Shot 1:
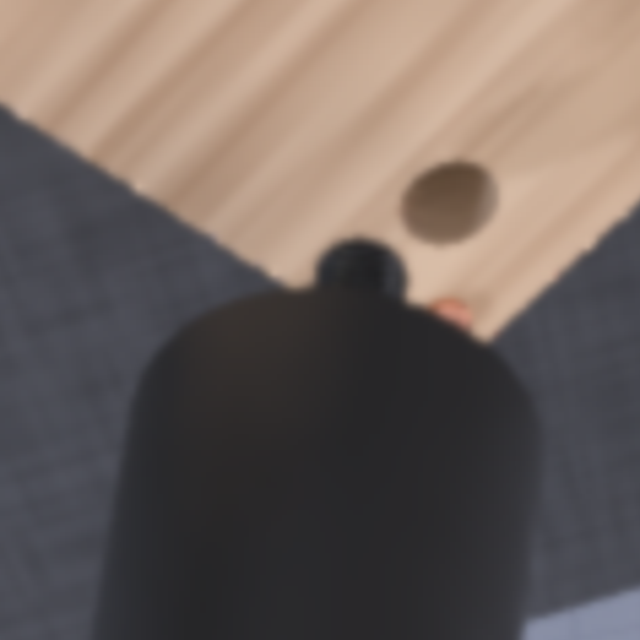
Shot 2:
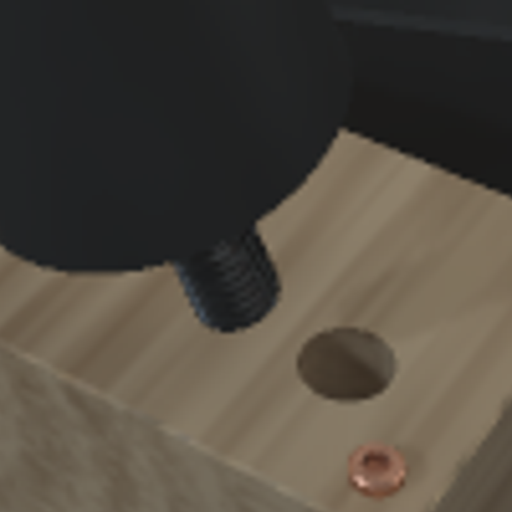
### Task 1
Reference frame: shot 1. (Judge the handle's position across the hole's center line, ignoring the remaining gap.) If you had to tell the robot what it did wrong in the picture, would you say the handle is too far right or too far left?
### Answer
I'd say it's too far left.

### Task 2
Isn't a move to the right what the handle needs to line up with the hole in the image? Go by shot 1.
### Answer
Yes

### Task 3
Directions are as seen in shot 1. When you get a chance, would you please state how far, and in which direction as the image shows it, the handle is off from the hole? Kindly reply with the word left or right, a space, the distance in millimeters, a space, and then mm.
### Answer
left 8.7 mm

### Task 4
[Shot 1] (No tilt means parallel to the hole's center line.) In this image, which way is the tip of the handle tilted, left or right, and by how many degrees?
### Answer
Right, 16 degrees

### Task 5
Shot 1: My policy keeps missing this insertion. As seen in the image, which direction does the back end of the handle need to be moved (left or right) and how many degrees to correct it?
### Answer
Right, 16 degrees

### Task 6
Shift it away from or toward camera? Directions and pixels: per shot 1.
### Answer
Away

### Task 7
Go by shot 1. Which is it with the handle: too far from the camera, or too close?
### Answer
Too close to the camera, 3.4 mm.

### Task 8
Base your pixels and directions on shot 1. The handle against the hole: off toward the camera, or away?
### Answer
toward the camera
